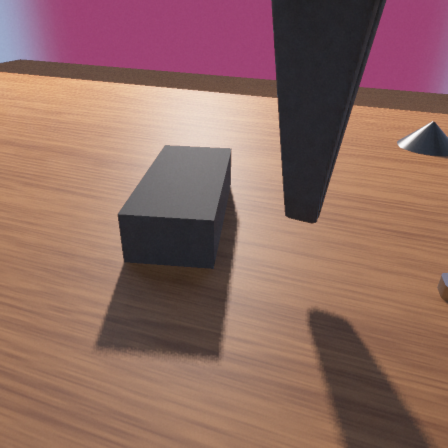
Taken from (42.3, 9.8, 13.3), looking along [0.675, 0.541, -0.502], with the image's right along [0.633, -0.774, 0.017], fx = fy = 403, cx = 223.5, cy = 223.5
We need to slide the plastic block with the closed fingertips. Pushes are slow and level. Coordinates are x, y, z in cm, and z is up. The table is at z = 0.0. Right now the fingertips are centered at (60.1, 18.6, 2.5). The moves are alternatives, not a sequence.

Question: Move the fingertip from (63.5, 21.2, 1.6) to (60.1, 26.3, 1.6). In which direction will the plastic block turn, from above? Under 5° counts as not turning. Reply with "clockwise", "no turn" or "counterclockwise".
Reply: counterclockwise

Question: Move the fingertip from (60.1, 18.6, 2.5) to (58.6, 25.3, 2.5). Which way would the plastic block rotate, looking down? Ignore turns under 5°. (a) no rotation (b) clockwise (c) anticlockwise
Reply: b

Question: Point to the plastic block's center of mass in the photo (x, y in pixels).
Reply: (185, 197)

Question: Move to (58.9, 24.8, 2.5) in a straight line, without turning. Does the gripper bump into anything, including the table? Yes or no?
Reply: Yes

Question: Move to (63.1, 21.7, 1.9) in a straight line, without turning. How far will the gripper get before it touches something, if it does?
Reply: All the way

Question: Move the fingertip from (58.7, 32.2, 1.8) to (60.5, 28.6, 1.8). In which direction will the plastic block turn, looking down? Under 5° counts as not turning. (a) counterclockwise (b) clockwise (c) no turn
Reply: b

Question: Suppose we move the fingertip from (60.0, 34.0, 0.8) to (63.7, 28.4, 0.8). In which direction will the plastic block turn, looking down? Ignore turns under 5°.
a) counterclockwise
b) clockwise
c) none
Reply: b

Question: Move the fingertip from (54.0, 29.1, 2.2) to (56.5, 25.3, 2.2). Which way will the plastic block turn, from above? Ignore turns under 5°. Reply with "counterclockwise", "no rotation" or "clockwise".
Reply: counterclockwise

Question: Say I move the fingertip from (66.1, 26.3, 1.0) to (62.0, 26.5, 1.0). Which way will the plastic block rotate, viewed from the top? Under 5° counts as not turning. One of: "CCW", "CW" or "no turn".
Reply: CCW

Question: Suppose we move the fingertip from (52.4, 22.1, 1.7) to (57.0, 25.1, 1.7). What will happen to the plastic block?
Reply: It slides along with almost no turn.

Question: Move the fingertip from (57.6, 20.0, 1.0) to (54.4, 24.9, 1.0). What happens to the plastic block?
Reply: It slides, and turns clockwise by about 35° (seen from above).

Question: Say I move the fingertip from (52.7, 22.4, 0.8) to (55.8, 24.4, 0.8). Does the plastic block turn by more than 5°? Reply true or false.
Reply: false

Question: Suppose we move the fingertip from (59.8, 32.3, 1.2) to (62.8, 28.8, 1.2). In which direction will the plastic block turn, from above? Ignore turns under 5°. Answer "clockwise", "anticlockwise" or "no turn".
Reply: clockwise

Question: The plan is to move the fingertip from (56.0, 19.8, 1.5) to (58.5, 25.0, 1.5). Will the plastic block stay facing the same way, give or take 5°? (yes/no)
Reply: no
